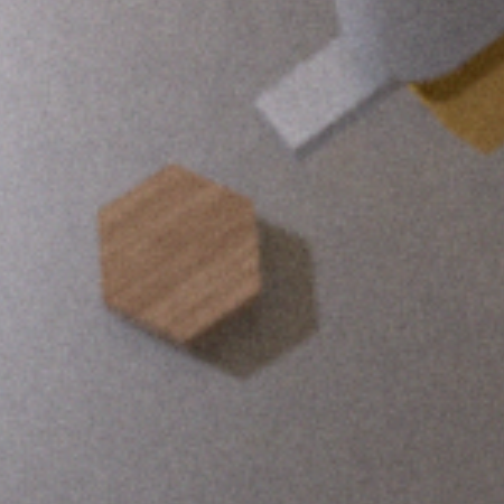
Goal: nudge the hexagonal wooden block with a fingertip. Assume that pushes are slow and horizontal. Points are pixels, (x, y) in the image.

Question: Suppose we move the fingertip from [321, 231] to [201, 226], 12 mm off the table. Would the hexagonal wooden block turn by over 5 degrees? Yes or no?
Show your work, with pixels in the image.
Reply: In the image, it goes mostly left.
The center of mass is at [179, 256].
The push's line passes above the center of mass.
Pushing left, above the center of mass, turns it counterclockwise.
Answer: Yes
